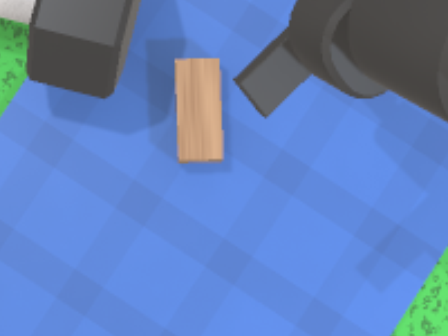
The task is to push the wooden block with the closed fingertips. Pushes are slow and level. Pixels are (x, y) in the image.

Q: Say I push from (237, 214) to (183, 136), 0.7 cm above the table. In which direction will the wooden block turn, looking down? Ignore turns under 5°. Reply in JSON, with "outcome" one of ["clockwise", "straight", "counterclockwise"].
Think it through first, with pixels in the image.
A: In the image, it goes mostly up.
The center of mass is at (198, 110).
The push's line passes left of the center of mass.
Pushing up, left of the center of mass, turns it clockwise.
Answer: {"outcome": "clockwise"}
